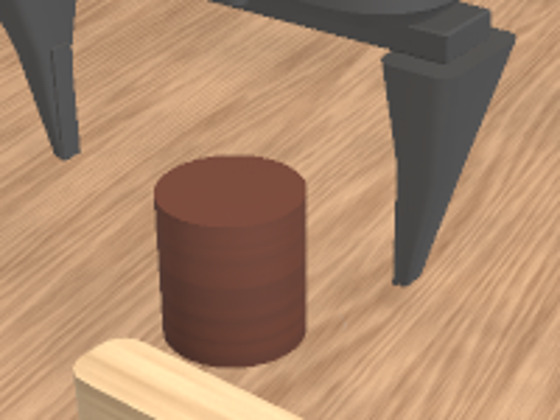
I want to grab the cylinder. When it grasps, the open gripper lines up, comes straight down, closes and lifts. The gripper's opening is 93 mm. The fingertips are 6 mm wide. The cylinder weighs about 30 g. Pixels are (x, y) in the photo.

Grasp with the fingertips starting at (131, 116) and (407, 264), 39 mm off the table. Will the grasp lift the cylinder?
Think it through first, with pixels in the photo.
Way in: clear.
Between the pads: nothing. They close 3 mm short of it.
Answer: No
